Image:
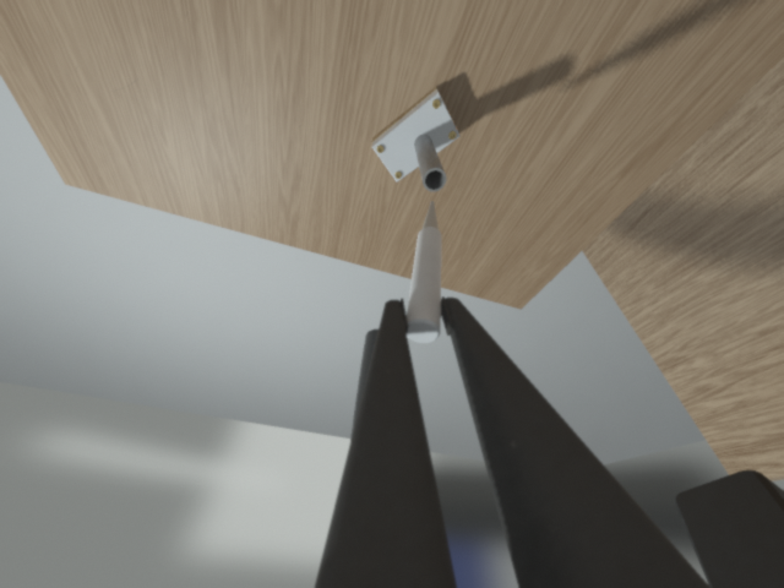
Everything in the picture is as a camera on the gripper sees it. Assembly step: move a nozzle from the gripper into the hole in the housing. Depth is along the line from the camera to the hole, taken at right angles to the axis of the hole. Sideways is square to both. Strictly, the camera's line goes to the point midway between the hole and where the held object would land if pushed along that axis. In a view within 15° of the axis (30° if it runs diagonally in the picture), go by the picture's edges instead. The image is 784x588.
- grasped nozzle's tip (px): (432, 202)
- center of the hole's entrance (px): (434, 180)
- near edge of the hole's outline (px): (432, 171)
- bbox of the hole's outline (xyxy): [425, 170, 444, 189]
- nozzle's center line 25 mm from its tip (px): (431, 217)
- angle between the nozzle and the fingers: 14.5°
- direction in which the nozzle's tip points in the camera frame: [0.14, -0.65, 0.75]
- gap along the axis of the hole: 2.4 mm
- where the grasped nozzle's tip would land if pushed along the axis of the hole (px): (431, 200)
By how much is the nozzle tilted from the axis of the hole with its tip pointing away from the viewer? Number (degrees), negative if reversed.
5.3
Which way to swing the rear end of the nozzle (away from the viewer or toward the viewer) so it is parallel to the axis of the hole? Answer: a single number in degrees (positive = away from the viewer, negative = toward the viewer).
5.3
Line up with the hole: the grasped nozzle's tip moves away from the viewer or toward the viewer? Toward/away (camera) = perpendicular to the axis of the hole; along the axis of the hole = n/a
toward
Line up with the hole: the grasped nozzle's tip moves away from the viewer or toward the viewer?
toward
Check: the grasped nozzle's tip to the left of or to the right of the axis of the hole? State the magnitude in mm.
5.6 mm left
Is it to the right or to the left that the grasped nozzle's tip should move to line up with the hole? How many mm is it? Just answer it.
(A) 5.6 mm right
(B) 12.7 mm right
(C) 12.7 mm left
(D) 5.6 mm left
A
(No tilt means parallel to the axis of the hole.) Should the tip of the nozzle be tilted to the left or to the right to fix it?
The tip should be tilted to the left.
